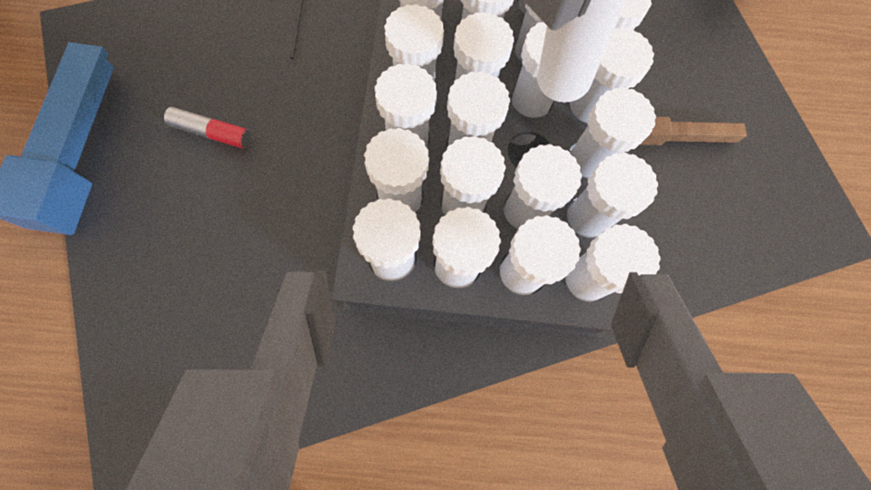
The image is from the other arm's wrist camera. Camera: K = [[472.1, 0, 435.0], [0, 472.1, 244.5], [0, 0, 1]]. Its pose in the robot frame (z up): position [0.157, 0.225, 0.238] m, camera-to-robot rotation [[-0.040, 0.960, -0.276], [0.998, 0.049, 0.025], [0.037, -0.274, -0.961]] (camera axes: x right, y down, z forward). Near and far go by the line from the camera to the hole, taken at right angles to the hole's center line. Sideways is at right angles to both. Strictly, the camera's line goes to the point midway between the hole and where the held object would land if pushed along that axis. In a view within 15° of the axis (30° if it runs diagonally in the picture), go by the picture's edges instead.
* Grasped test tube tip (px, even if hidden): [564, 78]
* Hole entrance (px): [529, 151]
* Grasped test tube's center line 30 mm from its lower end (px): [580, 24]
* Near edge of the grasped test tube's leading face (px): [554, 99]
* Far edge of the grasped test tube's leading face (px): [573, 58]
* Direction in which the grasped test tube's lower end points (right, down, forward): [0.10, 0.20, 0.97]
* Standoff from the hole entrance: 57 mm
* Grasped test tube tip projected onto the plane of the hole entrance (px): [528, 150]
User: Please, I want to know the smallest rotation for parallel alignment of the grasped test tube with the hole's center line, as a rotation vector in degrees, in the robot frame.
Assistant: [-8, -5, 0]
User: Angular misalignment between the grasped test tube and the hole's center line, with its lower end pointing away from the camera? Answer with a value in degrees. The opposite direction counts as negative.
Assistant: 7
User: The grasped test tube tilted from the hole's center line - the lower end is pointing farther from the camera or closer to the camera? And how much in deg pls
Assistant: Farther, 7°
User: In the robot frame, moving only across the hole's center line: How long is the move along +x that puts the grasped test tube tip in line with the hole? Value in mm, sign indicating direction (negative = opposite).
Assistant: 0
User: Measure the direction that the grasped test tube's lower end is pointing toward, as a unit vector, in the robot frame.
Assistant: [-0.08, 0.14, -0.99]
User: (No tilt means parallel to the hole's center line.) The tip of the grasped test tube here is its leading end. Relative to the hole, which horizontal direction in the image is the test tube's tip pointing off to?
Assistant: Right
